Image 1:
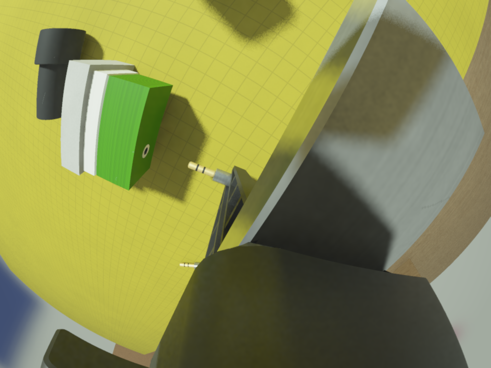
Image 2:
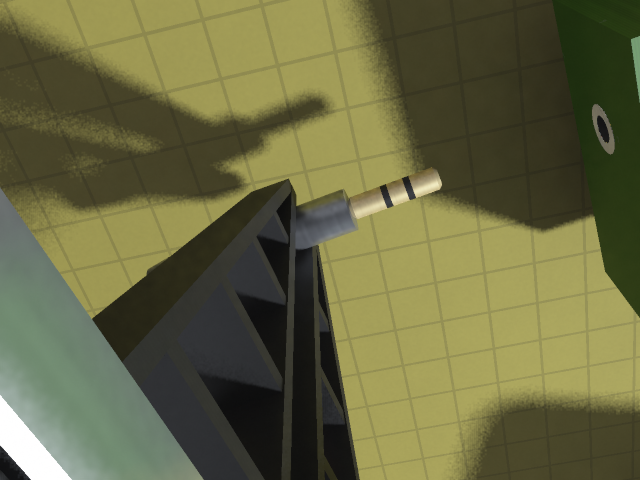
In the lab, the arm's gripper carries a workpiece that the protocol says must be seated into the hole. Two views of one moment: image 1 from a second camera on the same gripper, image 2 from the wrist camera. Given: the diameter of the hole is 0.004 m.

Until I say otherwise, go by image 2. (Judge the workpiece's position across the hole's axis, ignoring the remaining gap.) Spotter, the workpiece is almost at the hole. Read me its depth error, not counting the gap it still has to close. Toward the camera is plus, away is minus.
-3.2 mm
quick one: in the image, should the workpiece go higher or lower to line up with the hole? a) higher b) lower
b
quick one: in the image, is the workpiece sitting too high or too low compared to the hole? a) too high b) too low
a
